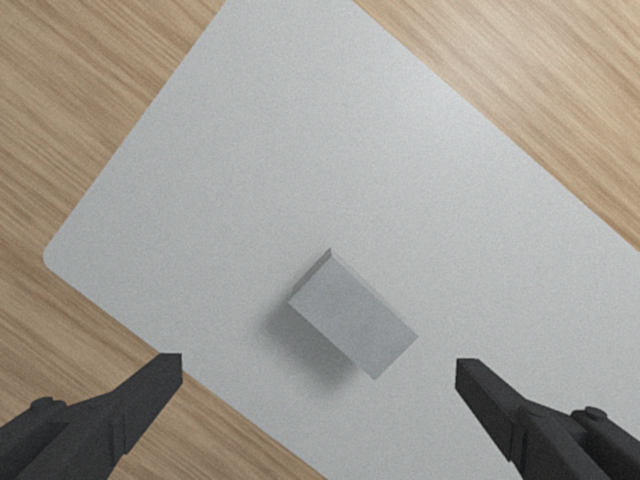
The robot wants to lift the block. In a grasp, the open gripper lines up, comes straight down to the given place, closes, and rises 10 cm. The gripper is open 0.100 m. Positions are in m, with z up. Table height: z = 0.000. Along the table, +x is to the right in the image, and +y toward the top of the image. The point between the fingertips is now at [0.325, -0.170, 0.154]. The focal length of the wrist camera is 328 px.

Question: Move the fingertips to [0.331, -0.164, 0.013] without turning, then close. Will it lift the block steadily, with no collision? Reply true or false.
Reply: false

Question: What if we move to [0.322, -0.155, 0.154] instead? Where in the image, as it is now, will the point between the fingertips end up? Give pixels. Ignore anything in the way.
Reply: [309, 334]

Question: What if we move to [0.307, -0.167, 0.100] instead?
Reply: [285, 314]
